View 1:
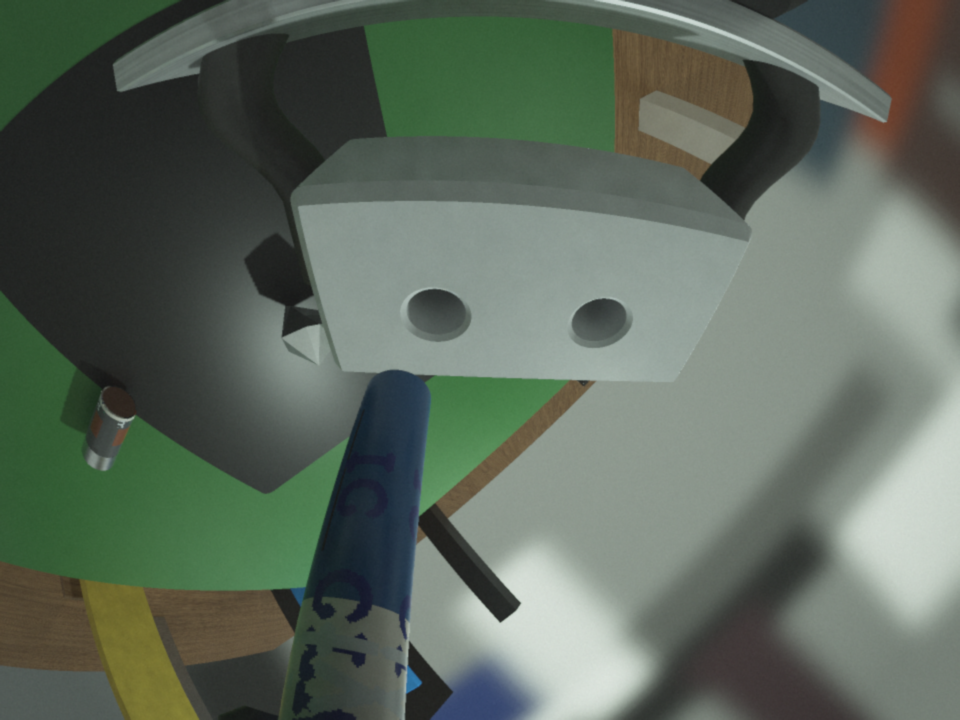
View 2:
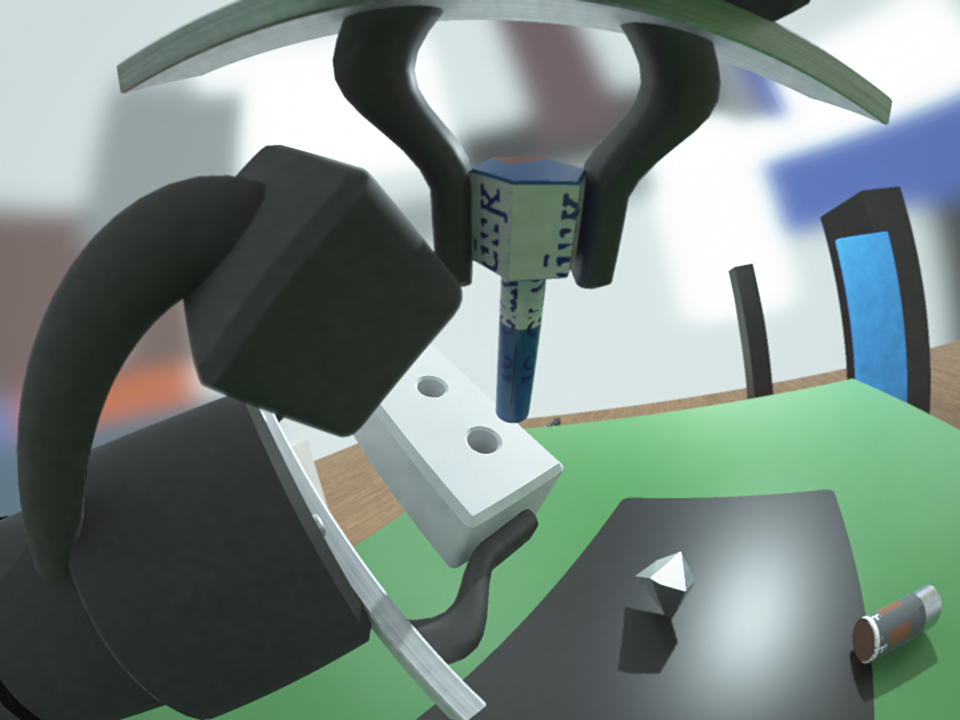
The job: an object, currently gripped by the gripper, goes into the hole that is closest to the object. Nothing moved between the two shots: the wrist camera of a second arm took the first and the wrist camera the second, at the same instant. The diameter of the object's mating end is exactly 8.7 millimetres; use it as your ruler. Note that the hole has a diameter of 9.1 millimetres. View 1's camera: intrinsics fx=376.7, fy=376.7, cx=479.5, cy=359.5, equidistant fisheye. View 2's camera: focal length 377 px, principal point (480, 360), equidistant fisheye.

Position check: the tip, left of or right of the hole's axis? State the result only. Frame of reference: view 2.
right
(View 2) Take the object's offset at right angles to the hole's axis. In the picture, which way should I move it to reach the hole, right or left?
left
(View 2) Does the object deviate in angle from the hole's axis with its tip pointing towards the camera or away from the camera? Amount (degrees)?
away, 12 degrees
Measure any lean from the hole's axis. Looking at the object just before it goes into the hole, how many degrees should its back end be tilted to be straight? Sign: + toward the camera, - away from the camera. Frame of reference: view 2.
-12°
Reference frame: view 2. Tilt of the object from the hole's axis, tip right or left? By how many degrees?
right, 10 degrees
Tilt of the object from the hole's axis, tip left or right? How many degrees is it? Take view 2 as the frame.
right, 10 degrees
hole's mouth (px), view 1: (435, 316)
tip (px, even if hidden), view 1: (399, 394)
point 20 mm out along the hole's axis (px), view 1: (421, 430)
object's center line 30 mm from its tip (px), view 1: (355, 618)
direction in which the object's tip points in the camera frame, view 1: [-0.03, -0.53, 0.85]
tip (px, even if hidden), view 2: (512, 411)
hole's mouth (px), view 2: (483, 439)
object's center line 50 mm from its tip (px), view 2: (527, 223)
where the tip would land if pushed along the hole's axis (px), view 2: (499, 445)
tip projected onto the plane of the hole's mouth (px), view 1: (411, 328)
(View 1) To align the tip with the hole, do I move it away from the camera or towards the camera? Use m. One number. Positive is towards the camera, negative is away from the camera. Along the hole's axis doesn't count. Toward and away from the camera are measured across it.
0.0032
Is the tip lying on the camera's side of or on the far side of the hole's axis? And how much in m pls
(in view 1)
far side, 0.0032 m
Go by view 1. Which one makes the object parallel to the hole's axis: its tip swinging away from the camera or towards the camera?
towards
